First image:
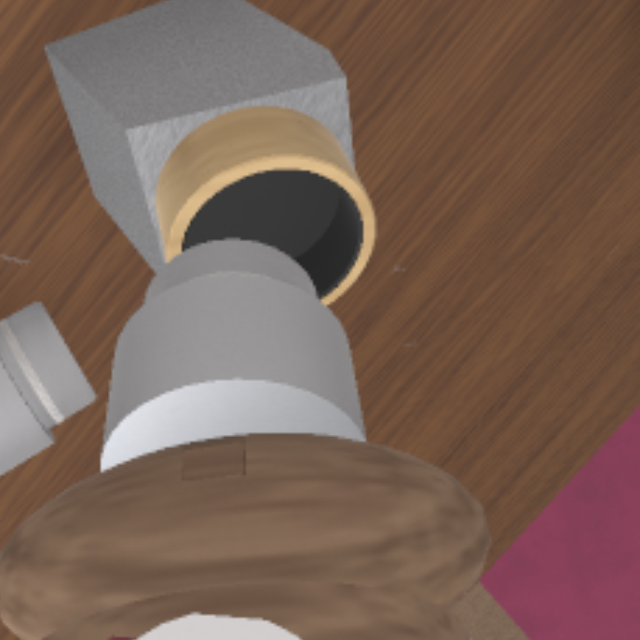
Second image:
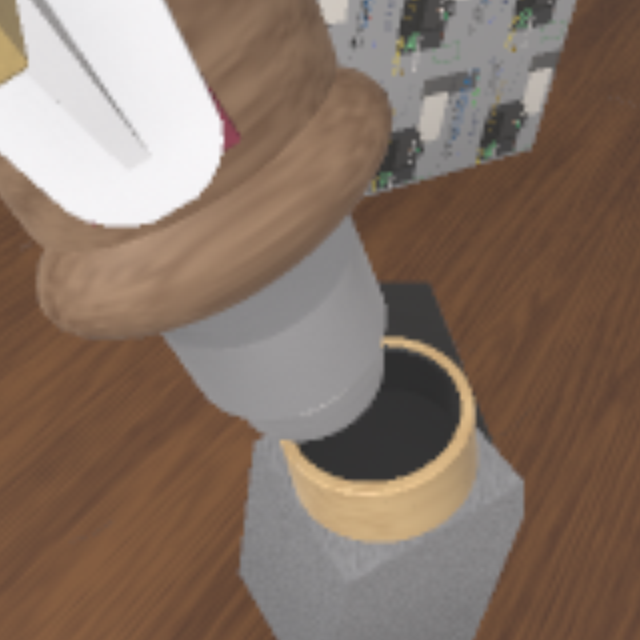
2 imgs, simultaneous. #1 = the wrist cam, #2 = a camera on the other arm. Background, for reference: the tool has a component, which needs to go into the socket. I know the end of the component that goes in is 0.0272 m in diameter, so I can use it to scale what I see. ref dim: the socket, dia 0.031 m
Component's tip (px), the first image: (231, 305)
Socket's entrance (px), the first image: (273, 248)
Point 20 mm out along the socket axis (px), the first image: (301, 326)
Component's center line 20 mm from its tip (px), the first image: (233, 400)
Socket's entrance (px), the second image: (374, 410)
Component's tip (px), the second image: (311, 378)
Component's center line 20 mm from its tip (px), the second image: (273, 308)
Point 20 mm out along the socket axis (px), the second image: (361, 340)
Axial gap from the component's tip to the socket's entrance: 14.0 mm
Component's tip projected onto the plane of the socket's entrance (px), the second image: (323, 425)
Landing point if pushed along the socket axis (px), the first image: (216, 251)
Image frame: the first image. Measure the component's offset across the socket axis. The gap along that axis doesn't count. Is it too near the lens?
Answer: Yes
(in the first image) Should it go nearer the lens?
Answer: No
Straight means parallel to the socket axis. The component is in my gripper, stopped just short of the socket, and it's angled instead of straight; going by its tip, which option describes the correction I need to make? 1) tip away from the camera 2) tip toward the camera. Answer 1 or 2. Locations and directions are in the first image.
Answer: 2
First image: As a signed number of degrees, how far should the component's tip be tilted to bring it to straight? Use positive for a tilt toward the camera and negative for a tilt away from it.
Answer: +2°
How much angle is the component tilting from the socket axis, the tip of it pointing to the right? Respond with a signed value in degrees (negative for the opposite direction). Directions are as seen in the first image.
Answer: +9
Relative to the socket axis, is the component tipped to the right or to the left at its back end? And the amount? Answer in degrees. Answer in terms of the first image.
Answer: 9 deg left
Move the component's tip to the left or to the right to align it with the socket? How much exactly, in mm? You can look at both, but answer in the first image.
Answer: 9.4 mm right
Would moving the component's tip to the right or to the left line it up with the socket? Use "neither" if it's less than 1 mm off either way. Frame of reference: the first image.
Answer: Right
